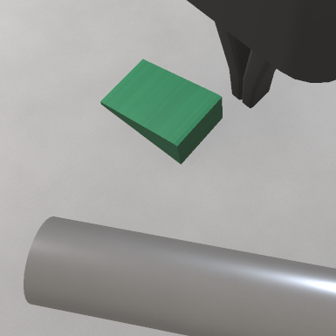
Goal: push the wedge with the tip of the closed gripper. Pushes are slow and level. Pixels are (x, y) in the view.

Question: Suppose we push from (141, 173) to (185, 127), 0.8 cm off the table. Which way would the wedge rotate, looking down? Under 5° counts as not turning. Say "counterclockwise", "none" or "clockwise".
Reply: counterclockwise
